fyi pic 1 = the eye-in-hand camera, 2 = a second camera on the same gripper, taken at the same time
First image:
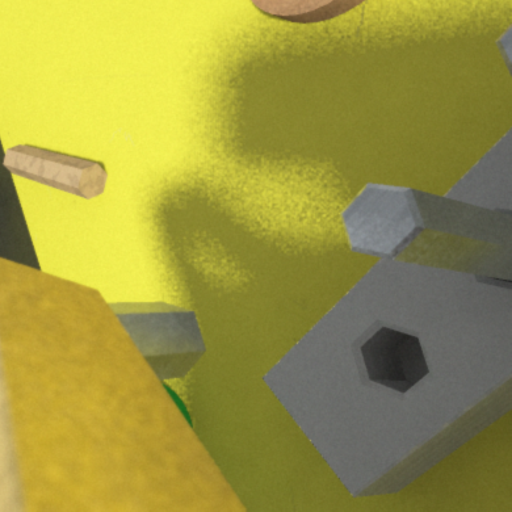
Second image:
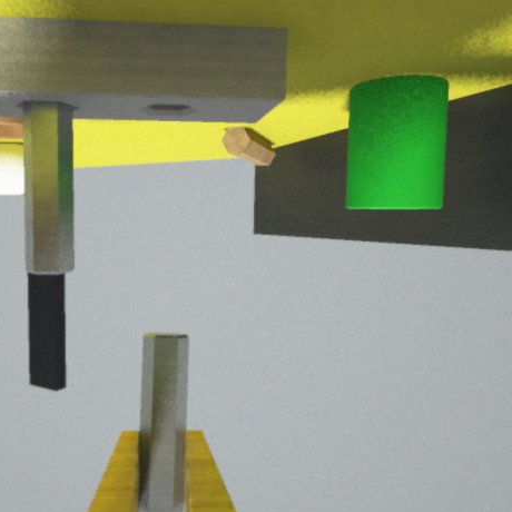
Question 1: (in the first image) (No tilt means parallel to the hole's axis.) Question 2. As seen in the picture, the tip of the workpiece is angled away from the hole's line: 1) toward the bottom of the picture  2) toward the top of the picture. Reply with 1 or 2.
2
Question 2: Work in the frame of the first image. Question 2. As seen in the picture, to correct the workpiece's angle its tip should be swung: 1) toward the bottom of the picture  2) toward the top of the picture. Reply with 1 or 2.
1
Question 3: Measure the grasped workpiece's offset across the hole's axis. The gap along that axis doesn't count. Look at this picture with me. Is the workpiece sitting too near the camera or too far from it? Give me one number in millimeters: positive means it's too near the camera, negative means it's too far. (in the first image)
-1 mm
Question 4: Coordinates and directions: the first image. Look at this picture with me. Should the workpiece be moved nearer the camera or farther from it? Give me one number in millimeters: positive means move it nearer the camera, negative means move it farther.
+1 mm
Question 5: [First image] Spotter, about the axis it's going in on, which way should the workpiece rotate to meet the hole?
Clockwise
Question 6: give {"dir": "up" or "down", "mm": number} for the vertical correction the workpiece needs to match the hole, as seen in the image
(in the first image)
{"dir": "down", "mm": 1}
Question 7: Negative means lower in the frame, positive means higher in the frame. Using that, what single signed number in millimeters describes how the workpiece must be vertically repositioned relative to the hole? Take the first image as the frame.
-1 mm
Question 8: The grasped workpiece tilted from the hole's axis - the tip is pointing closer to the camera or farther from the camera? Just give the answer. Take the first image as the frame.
farther
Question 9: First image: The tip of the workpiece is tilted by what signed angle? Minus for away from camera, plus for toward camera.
-7°
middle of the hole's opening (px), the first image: (389, 359)
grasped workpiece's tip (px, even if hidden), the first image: (175, 338)
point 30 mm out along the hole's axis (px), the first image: (260, 352)
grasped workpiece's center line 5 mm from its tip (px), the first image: (149, 340)
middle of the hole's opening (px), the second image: (168, 110)
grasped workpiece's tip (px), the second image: (166, 333)
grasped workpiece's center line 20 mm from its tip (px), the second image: (163, 432)
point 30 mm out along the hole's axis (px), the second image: (167, 263)
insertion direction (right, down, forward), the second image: [0.01, -1.00, -0.09]
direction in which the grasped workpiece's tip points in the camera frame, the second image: [0.03, -1.00, 0.06]
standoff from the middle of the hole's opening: 45 mm
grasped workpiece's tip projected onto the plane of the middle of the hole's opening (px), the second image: (167, 111)
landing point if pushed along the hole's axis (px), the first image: (382, 351)
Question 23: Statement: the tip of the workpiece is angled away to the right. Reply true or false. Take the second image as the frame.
true
